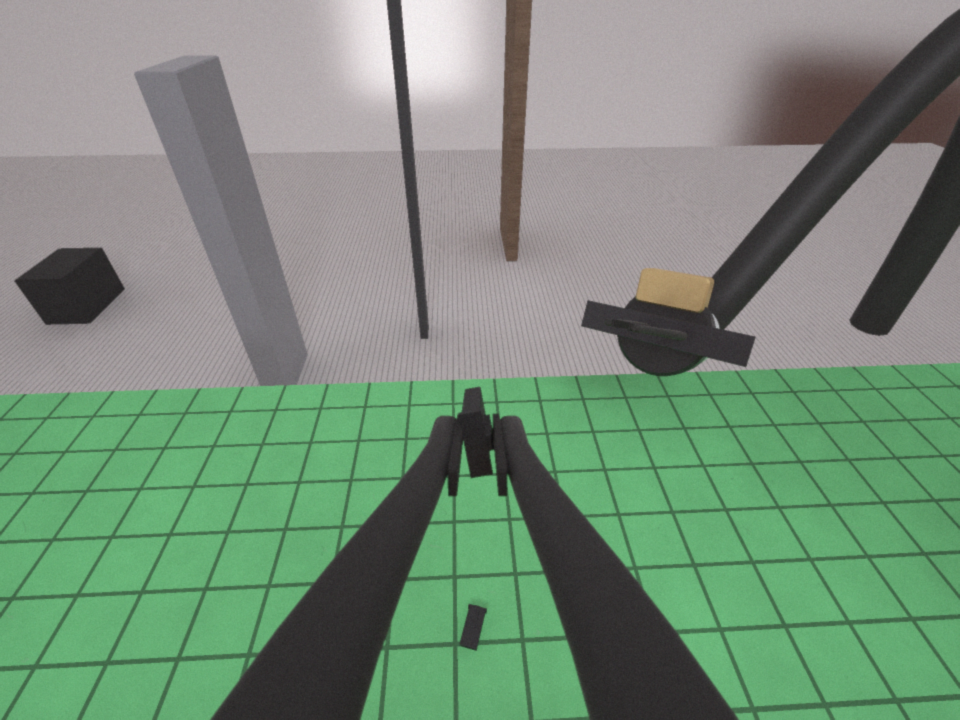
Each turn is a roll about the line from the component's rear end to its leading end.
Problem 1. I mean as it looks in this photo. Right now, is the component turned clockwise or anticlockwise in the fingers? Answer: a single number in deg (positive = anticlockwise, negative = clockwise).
+10.3
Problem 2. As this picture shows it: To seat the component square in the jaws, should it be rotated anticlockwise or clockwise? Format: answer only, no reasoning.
clockwise
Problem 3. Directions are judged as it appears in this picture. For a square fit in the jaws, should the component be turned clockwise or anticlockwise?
clockwise
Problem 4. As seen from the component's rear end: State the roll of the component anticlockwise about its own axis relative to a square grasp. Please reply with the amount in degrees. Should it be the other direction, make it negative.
+10.3
